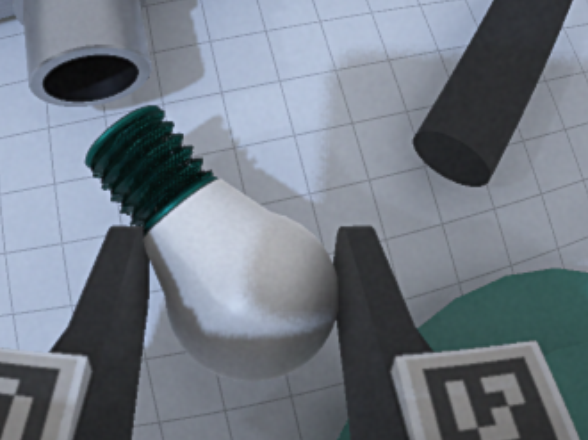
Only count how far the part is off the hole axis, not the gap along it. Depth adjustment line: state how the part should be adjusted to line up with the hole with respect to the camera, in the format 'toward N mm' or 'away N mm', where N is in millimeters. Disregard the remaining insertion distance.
away 2.9 mm

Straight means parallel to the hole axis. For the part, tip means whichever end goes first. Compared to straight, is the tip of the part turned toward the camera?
Yes

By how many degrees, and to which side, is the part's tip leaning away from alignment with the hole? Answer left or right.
26.6 degrees, left

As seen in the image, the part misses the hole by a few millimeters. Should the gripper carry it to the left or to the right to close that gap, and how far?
To the left, 3.9 mm

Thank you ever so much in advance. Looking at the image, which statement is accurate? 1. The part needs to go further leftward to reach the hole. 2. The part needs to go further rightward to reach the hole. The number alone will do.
1
